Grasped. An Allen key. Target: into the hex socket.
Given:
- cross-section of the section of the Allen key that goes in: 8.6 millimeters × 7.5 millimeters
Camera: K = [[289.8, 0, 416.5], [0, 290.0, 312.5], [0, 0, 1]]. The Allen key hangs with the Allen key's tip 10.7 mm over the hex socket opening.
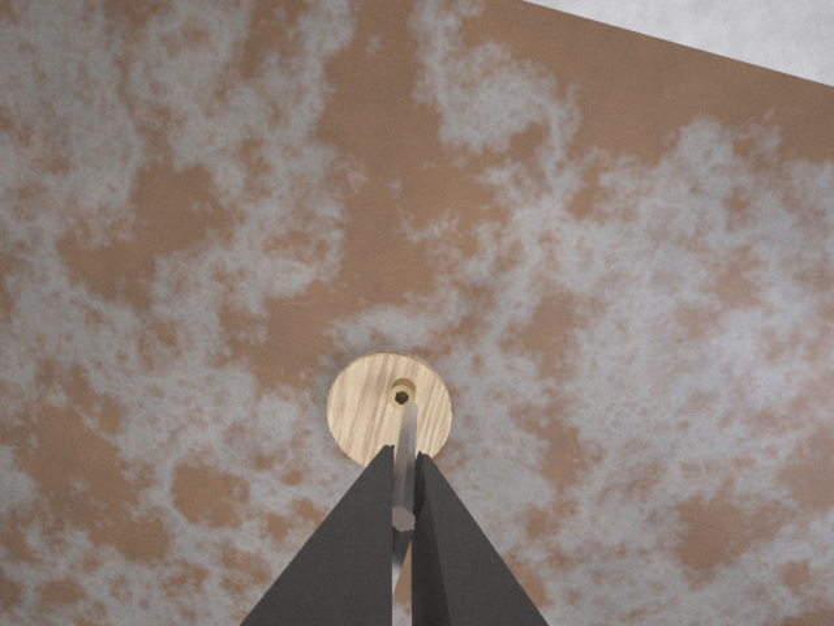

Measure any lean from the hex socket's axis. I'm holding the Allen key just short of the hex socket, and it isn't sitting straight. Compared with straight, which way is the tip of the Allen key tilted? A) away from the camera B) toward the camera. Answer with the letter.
A
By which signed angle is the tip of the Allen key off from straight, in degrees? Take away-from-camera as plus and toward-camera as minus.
+5°
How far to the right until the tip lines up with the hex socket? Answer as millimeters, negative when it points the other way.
-6
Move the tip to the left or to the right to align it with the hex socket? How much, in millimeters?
6 mm left
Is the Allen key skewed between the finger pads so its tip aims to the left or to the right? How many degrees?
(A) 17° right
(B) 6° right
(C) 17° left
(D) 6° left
B
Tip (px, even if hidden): (410, 407)
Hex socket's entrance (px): (401, 397)
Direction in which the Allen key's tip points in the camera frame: [0.02, -0.08, 1.00]
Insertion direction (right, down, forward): [0.08, -0.15, 0.99]
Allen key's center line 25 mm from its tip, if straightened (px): (404, 433)
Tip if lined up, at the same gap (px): (399, 406)
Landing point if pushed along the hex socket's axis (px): (411, 399)
